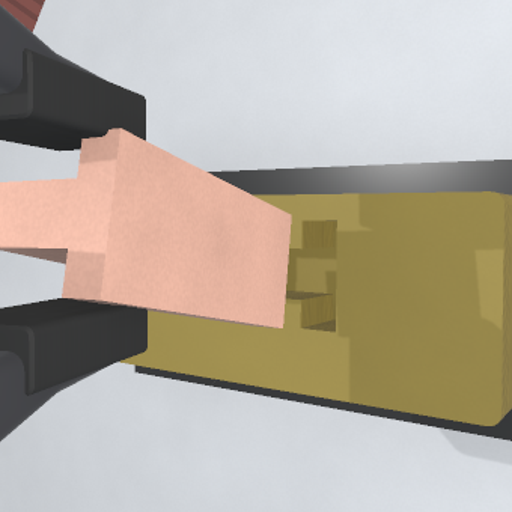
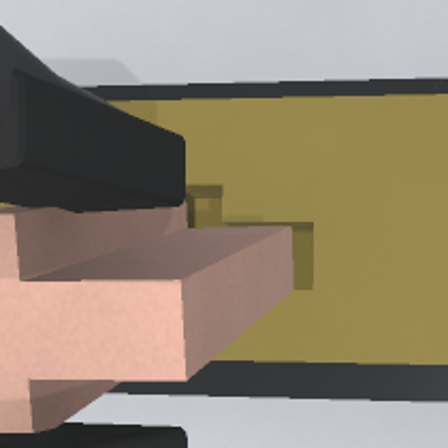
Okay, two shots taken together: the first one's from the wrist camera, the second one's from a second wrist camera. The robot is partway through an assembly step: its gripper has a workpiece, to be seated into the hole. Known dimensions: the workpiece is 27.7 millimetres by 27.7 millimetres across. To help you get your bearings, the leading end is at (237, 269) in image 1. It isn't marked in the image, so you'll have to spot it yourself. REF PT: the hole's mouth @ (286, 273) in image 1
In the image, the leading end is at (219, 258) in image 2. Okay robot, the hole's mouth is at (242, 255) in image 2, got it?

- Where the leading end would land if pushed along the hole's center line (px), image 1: (286, 264)
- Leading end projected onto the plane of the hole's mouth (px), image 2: (242, 267)
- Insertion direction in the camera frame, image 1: [0.58, 0.00, 0.81]
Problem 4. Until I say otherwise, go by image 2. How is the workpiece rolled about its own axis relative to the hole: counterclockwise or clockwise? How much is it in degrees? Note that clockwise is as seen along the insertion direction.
Counterclockwise, 1°
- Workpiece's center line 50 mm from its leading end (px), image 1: (116, 234)
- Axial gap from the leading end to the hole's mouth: 26.4 mm
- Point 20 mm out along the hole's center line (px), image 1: (250, 277)
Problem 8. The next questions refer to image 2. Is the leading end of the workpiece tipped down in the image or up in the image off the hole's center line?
Up
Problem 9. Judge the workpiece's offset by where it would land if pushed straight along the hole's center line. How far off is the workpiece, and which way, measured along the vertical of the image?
2.5 mm toward the bottom
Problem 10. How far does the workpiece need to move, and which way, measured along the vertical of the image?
2.5 mm toward the top
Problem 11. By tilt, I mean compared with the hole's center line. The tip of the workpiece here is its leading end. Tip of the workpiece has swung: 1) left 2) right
2
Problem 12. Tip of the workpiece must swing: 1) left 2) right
1
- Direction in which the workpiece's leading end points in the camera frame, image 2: [0.22, -0.18, 0.96]
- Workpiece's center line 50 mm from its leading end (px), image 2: (126, 303)
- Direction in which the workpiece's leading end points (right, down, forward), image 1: [0.52, 0.19, 0.84]
